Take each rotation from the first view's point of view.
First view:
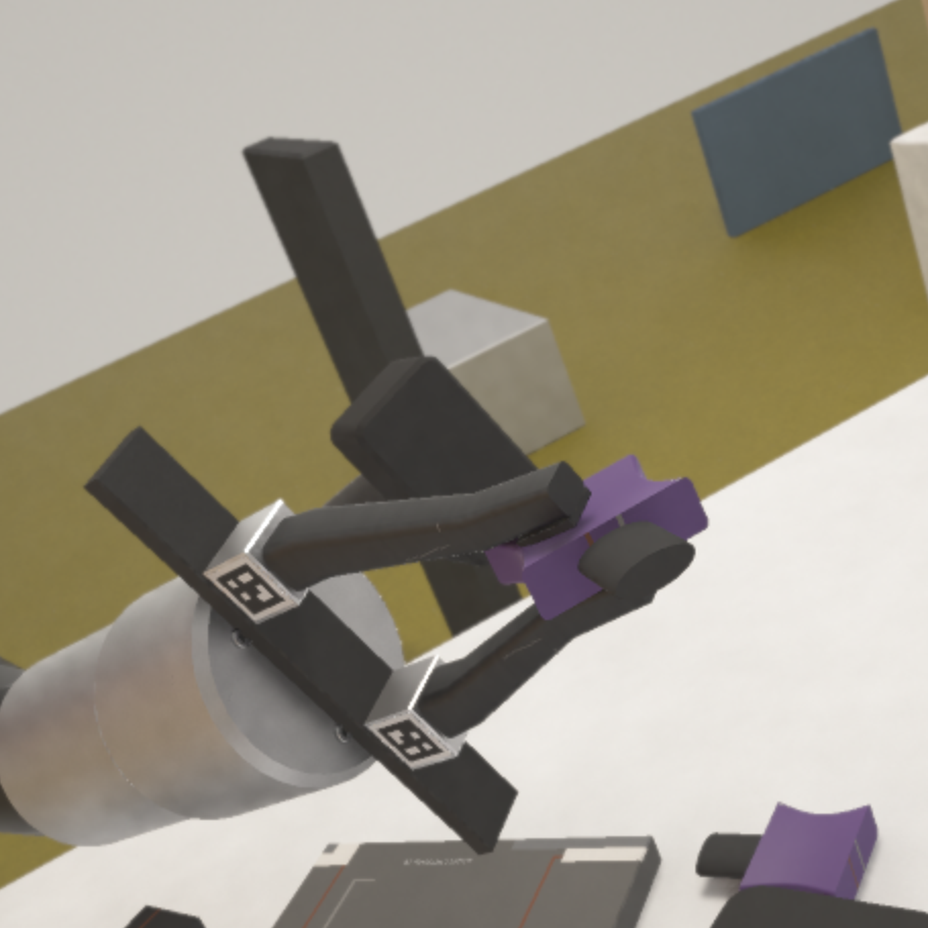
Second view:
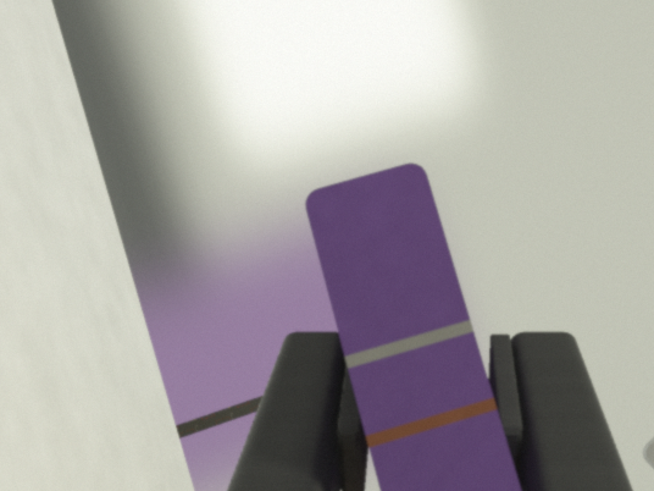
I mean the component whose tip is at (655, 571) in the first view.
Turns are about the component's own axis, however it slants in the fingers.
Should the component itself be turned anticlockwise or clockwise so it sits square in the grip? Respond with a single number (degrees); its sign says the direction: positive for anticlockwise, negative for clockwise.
+16
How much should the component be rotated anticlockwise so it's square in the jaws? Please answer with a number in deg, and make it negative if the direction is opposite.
+16
